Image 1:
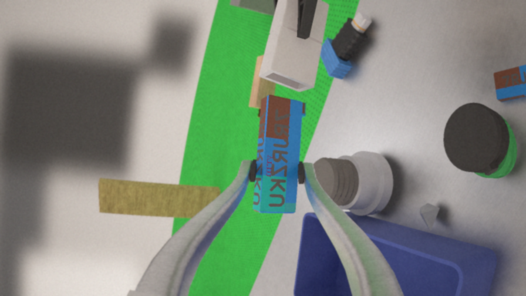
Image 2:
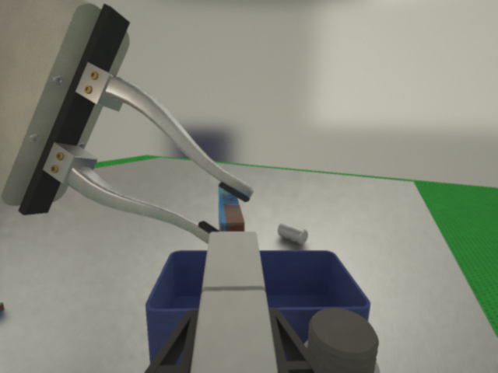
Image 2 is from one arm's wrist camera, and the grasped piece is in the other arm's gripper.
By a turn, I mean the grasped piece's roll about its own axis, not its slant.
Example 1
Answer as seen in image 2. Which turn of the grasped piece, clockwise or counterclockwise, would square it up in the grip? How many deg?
clockwise, 27°
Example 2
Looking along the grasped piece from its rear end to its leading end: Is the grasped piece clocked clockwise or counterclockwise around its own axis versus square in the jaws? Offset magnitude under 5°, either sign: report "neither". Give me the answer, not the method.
clockwise
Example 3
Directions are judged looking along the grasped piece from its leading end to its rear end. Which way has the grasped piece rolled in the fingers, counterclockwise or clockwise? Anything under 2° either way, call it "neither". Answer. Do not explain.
counterclockwise
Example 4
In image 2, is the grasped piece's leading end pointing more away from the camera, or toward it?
toward
